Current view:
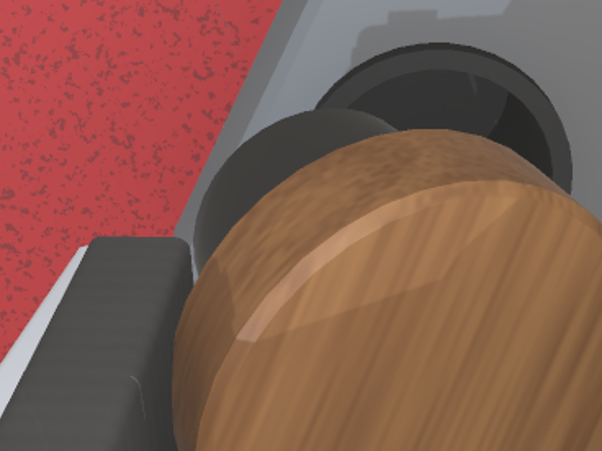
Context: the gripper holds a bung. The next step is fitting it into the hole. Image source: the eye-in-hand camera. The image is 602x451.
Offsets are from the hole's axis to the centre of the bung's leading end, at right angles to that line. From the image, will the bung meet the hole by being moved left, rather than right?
No
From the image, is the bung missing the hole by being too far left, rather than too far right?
Yes
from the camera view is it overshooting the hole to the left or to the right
to the left
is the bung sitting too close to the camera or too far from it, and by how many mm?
too close to the camera, 3.0 mm
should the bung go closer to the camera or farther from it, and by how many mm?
farther from the camera, 3.0 mm
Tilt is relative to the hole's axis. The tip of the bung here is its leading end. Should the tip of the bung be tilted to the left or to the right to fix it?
The tip should be tilted to the right.
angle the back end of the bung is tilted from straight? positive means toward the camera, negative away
-2°
